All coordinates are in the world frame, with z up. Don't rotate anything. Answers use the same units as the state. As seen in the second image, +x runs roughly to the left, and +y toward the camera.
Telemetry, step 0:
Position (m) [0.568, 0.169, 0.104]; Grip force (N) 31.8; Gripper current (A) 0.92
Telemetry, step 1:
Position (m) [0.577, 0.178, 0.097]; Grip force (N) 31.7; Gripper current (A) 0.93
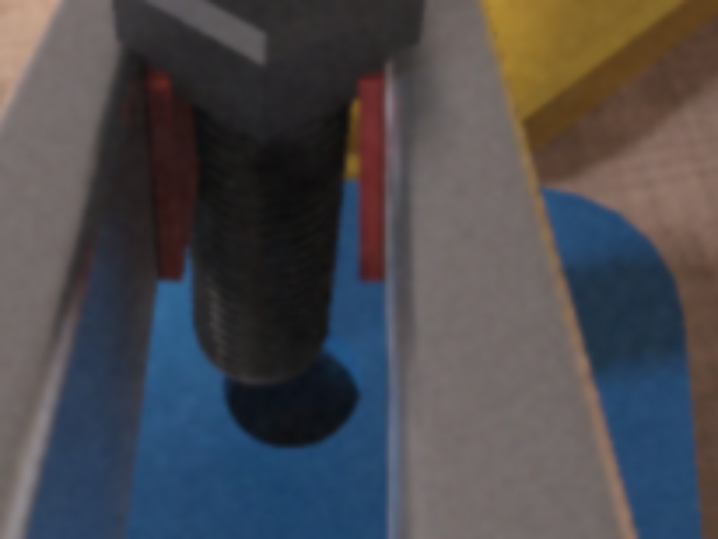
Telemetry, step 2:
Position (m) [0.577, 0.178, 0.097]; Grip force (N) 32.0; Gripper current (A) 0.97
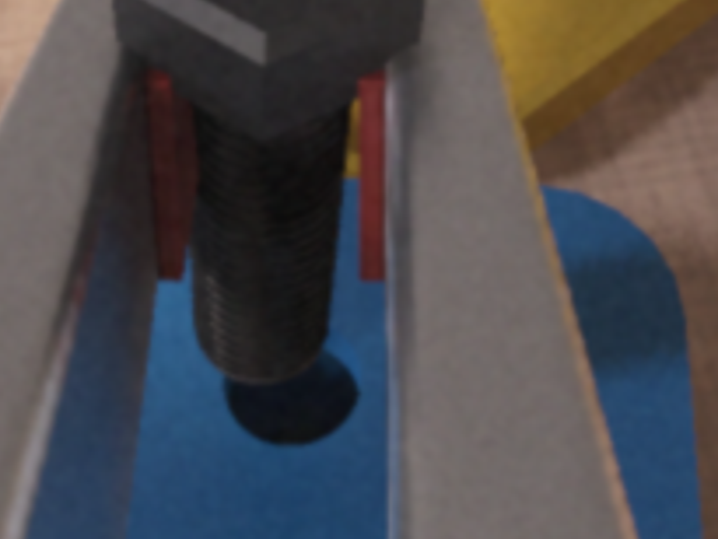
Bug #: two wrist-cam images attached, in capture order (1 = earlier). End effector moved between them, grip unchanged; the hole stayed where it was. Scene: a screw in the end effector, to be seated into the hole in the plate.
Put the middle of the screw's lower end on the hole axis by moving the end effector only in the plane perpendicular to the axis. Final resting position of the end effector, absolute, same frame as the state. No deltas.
[0.575, 0.178, 0.097]
